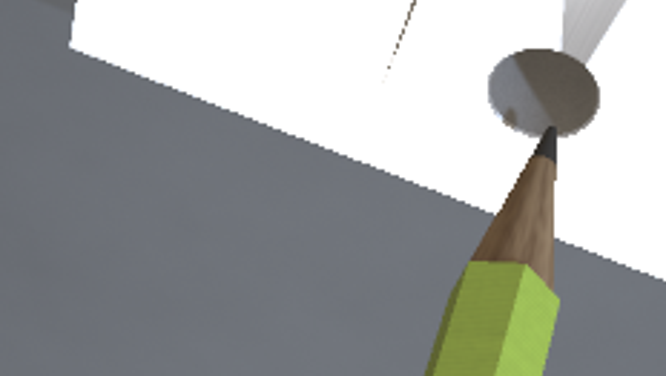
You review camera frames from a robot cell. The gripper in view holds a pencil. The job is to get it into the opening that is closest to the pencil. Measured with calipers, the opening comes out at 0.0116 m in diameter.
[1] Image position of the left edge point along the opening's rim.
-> x=489, y=83
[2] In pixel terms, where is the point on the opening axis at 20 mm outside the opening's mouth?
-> x=512, y=227
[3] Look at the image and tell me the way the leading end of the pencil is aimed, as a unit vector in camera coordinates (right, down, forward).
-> [0.24, -0.74, 0.63]
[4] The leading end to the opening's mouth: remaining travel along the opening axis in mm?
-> 2.2 mm
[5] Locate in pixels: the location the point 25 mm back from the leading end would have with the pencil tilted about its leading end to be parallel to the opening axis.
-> x=513, y=302
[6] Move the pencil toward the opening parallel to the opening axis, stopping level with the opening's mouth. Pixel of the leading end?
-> x=554, y=116
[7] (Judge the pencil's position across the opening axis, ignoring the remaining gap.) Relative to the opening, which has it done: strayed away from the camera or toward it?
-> away
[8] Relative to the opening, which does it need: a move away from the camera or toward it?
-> toward
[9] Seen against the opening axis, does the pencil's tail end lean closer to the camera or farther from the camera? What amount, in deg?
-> Farther, 1°
